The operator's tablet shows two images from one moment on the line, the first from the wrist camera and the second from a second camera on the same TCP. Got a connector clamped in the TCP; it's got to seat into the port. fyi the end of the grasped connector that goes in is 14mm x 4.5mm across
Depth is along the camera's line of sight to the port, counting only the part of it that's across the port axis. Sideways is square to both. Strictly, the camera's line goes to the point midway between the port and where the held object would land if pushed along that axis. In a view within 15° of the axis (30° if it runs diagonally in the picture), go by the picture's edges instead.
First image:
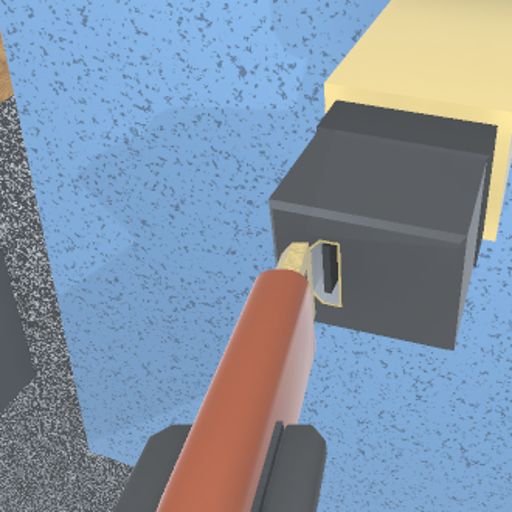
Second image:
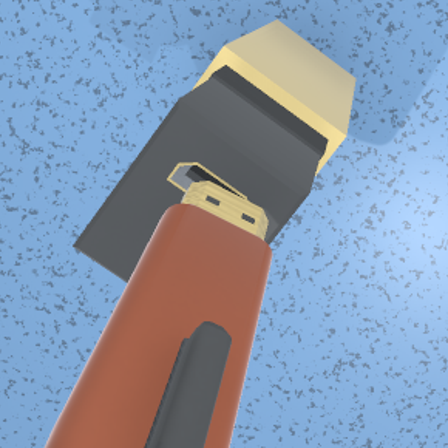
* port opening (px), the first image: [325, 273]
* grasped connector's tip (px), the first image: [298, 278]
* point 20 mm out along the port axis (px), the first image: [276, 368]
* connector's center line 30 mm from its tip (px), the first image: [248, 430]
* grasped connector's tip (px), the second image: [229, 203]
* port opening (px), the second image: [212, 192]
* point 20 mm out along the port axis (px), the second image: [176, 242]
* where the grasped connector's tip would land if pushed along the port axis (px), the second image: [236, 192]
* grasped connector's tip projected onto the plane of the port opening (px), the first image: [310, 256]

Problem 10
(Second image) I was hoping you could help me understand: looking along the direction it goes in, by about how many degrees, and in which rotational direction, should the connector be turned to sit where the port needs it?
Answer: 4° clockwise

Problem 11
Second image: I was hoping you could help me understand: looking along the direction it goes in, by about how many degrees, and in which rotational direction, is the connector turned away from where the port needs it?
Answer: 4° counterclockwise

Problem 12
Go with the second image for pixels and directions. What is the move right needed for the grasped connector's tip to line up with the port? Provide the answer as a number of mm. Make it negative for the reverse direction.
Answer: -4.1

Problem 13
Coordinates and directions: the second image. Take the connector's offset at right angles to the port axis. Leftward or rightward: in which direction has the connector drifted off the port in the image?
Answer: Rightward

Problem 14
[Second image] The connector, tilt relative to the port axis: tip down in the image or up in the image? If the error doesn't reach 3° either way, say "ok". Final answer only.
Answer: up

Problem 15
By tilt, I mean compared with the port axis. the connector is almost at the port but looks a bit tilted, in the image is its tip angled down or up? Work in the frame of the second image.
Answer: its tip is angled up.

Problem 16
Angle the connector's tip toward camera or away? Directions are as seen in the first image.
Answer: toward

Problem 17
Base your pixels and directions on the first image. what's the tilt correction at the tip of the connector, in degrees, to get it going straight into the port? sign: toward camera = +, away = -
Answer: +12°
